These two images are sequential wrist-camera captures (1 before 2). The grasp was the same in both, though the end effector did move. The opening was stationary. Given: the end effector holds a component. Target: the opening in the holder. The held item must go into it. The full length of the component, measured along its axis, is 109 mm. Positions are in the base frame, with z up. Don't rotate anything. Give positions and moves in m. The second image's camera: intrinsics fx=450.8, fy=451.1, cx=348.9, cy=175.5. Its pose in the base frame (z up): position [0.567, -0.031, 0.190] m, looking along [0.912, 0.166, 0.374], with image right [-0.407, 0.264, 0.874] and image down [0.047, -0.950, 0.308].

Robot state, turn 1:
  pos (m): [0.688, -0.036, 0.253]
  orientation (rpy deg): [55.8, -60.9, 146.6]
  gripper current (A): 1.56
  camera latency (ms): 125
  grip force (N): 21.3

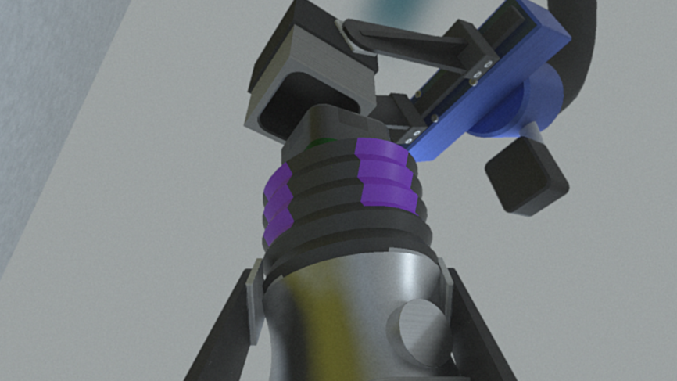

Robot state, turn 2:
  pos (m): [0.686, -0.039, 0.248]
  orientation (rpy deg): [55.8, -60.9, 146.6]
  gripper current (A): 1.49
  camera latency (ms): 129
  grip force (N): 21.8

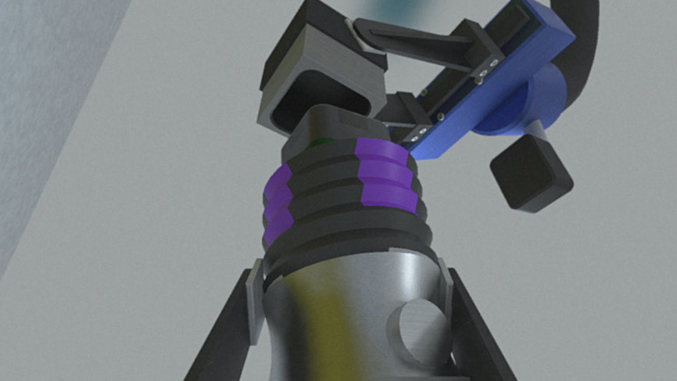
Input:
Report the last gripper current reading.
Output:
1.49 A

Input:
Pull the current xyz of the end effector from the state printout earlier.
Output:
[0.686, -0.039, 0.248]

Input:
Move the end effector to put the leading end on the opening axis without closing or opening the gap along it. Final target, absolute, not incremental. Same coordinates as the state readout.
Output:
[0.696, -0.046, 0.247]

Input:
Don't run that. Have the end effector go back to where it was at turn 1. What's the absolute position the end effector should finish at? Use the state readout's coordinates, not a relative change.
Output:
[0.688, -0.036, 0.253]
